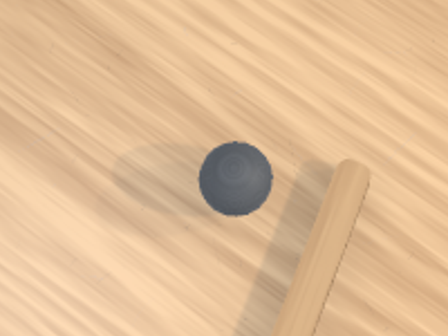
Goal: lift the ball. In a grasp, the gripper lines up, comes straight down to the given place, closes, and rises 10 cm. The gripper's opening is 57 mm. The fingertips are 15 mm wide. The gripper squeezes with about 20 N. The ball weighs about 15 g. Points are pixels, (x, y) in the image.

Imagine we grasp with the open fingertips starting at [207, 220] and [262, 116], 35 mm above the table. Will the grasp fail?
Yes.
